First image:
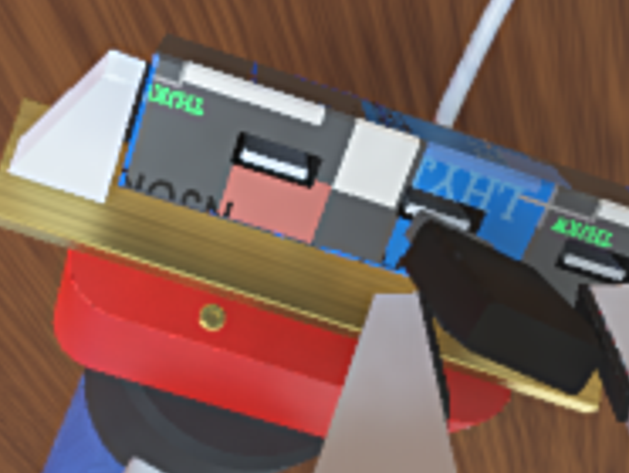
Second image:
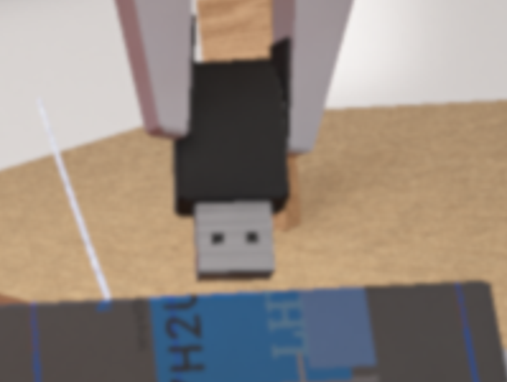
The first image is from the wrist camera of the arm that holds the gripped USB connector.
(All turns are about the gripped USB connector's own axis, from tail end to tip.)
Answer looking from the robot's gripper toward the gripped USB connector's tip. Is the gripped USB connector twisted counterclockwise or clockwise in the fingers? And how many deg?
29° clockwise
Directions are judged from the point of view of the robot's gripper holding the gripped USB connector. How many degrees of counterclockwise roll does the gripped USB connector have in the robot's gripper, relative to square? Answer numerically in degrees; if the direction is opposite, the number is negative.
-29
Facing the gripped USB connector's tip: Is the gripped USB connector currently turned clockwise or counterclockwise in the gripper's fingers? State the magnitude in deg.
29° counterclockwise
